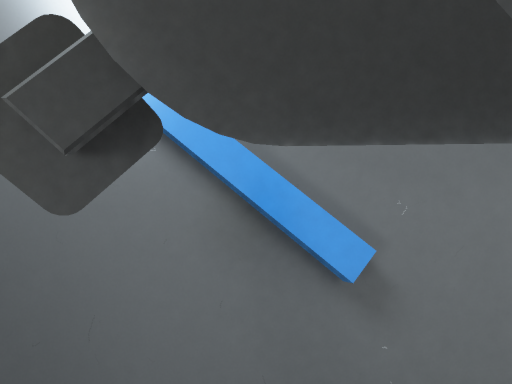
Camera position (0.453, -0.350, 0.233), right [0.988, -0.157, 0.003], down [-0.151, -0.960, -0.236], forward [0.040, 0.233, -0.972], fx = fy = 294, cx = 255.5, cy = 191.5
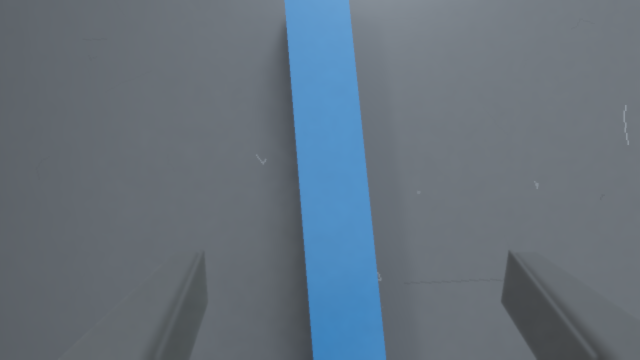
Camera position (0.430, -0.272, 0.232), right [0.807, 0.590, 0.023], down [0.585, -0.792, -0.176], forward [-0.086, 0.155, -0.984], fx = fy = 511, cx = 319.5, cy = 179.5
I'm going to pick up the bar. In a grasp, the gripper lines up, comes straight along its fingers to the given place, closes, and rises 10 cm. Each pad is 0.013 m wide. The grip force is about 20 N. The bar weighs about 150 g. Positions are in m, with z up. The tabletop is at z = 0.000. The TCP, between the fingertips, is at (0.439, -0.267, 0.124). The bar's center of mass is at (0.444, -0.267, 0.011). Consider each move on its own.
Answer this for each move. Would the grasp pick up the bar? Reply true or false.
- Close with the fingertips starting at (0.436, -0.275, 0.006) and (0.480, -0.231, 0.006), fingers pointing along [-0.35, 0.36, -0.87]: false
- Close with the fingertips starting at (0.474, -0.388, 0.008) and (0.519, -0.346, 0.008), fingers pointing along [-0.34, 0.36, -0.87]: false
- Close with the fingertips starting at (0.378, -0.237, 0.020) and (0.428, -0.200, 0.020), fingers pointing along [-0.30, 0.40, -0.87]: true
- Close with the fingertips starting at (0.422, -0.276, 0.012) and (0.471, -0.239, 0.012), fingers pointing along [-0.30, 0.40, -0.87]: true
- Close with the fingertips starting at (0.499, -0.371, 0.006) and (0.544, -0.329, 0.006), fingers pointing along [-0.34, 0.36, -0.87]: true
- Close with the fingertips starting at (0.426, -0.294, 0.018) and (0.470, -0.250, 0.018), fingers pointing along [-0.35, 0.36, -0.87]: true
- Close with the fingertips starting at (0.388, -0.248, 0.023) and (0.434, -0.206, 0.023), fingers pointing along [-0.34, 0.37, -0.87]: true
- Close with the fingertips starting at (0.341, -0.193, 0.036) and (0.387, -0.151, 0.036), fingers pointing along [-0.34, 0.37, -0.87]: false
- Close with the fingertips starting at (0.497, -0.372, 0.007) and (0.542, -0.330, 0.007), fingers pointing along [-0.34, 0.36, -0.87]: true
